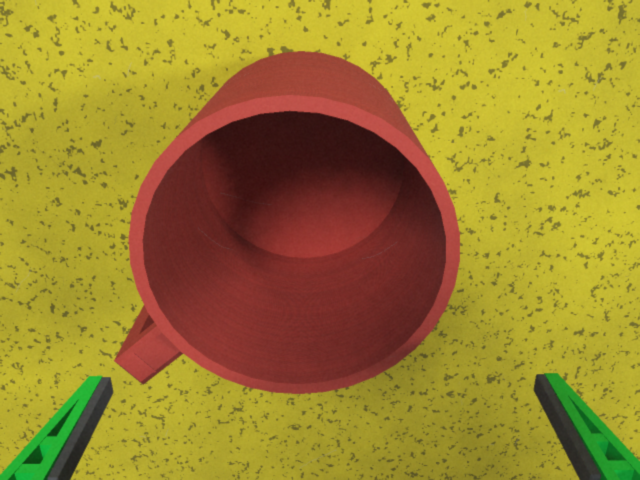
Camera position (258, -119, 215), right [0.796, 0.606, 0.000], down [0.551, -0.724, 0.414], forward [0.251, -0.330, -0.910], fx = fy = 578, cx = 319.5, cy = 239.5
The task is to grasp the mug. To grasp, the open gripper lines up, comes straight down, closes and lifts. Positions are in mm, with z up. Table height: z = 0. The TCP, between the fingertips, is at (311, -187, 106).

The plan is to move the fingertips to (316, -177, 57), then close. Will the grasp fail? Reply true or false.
true

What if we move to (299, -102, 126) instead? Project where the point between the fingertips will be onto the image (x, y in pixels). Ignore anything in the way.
(609, 59)

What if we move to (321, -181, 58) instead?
(359, 286)

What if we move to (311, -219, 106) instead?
(247, 463)

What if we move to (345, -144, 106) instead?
(560, 334)
